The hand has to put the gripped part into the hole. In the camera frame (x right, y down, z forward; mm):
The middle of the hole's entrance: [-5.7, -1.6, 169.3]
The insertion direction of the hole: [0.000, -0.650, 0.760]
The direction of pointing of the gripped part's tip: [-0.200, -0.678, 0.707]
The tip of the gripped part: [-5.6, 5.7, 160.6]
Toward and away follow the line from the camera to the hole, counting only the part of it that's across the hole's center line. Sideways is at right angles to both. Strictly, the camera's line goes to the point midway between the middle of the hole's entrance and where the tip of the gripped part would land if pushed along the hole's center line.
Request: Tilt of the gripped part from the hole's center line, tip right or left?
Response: left

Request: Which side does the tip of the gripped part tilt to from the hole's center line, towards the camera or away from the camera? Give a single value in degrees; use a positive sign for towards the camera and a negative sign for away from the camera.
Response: 3

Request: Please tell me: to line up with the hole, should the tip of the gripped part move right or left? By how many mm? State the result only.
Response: 0.1 mm left
